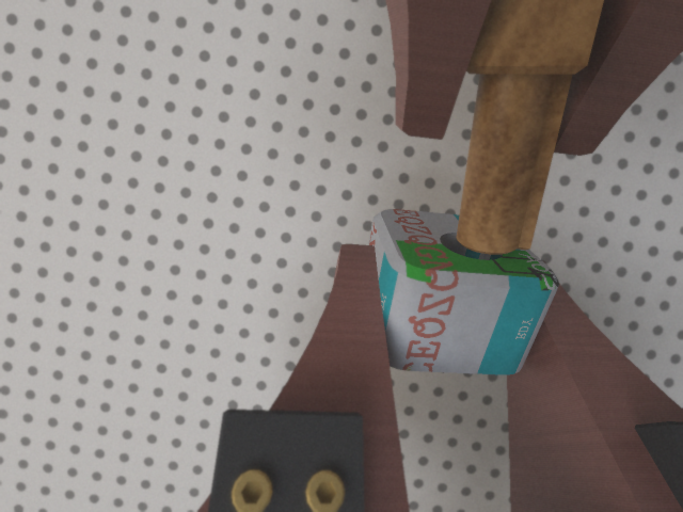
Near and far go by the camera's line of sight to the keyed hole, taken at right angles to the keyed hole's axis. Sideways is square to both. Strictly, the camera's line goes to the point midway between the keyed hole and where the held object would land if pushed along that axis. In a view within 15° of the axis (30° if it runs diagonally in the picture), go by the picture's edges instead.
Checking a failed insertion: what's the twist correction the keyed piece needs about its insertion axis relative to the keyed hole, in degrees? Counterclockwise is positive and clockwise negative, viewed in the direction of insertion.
24°
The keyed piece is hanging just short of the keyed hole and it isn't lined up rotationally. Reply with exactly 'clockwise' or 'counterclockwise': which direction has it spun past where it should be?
clockwise
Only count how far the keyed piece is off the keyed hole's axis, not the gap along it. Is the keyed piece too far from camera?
Yes
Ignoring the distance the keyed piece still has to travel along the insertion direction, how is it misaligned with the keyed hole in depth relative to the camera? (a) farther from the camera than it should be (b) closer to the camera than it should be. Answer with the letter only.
a
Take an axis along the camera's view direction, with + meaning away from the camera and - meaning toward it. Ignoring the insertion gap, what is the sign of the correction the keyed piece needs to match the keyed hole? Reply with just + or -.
-
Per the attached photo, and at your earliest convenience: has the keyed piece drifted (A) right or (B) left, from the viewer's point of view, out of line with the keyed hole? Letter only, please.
A
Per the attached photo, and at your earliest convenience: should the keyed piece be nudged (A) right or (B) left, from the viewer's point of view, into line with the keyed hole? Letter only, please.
B
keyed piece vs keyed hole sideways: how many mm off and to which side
2.6 mm, right
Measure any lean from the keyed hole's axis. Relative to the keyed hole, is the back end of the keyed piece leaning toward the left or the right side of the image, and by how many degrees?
Toward the left side, 7 degrees
